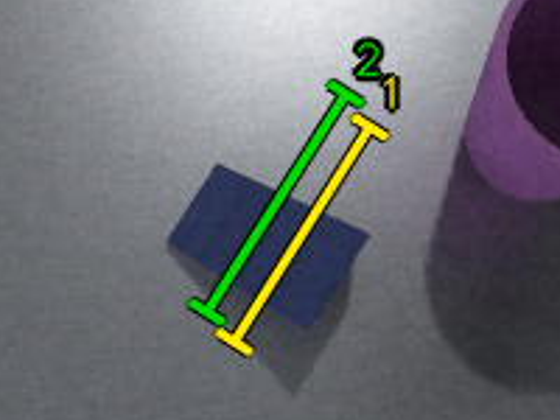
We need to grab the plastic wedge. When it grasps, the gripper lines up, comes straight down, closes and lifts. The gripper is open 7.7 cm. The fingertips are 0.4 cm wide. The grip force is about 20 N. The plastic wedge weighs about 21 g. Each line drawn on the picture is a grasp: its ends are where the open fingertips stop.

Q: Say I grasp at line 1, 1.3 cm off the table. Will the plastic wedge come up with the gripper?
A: Yes.
